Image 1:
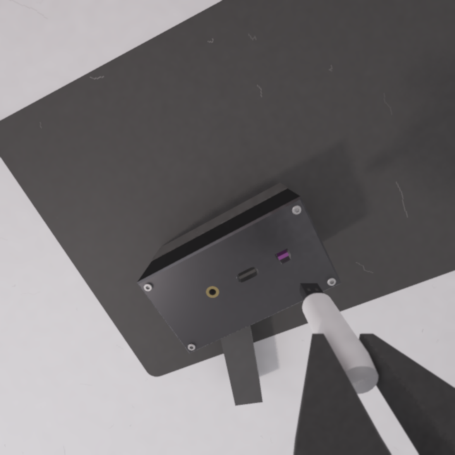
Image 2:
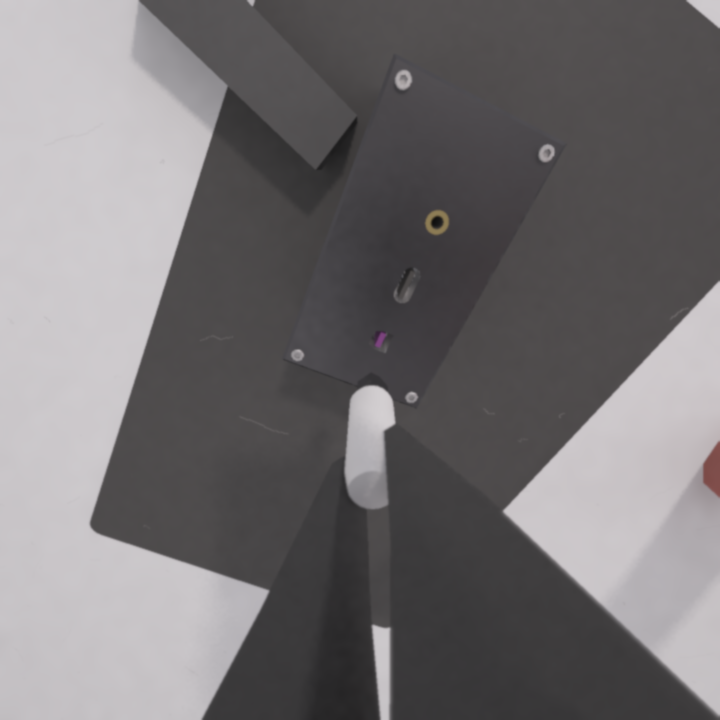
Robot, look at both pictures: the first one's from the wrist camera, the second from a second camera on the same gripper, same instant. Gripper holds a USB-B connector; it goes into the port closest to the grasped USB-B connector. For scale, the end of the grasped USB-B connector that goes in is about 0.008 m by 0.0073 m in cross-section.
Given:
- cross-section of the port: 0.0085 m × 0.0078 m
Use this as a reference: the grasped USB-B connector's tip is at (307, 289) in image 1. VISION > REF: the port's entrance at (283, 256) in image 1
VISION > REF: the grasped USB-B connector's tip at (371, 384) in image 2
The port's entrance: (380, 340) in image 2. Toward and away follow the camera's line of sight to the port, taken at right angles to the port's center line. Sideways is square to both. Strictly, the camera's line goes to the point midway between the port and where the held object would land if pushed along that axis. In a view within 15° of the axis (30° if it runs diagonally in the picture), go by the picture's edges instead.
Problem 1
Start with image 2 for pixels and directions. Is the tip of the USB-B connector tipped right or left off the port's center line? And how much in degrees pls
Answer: 0.6 degrees right
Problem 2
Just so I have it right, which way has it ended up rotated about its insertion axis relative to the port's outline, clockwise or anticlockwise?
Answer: Clockwise
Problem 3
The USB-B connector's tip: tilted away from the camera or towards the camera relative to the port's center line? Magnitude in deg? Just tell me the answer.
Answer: 0.7 degrees away
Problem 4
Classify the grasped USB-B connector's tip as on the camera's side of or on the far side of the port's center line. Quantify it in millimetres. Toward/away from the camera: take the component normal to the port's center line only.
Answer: 0.7 mm to the far side
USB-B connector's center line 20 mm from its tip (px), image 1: (323, 317)
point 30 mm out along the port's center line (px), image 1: (297, 281)
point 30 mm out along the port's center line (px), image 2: (384, 375)
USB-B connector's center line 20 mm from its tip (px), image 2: (371, 418)
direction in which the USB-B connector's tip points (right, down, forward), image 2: [0.02, -0.42, 0.91]
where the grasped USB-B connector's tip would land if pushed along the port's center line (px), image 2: (369, 343)
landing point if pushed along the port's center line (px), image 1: (290, 259)
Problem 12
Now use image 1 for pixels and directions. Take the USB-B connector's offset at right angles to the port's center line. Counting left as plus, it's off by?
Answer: -2.6 mm
